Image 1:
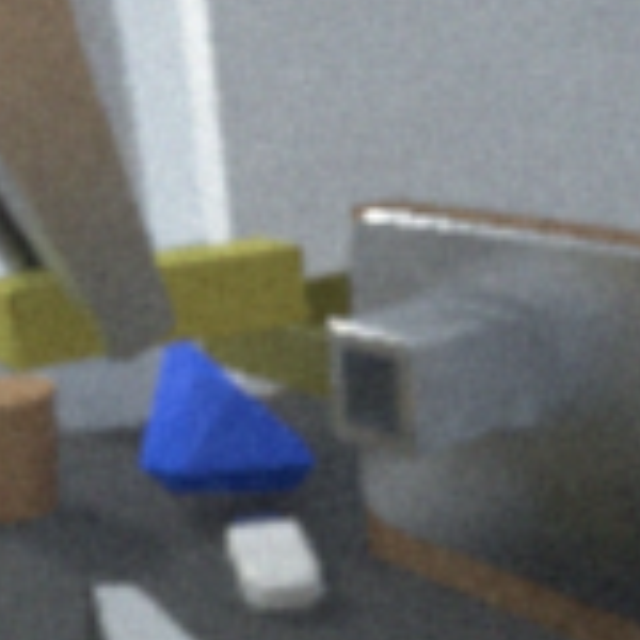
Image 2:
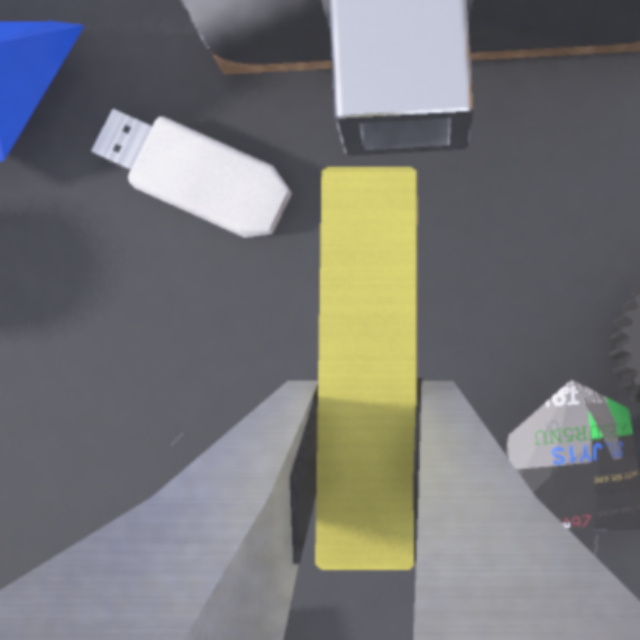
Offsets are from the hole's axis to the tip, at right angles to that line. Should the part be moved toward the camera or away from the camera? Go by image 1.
away from the camera
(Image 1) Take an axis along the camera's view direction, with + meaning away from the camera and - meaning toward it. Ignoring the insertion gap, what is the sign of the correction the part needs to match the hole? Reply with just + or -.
+
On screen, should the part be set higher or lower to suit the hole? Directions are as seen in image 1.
lower
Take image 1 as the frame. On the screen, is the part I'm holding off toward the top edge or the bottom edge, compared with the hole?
top
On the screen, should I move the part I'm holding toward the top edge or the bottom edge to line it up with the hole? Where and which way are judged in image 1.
bottom
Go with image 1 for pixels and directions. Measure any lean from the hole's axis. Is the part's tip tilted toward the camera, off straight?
Yes.
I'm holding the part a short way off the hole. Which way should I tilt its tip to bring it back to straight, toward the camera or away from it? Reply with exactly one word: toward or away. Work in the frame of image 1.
away
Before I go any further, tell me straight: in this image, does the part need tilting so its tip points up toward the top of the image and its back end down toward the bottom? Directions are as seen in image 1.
Yes
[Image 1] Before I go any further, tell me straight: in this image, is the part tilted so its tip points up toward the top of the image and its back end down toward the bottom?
No
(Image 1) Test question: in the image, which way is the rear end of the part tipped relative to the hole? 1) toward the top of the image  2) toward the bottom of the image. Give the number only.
1
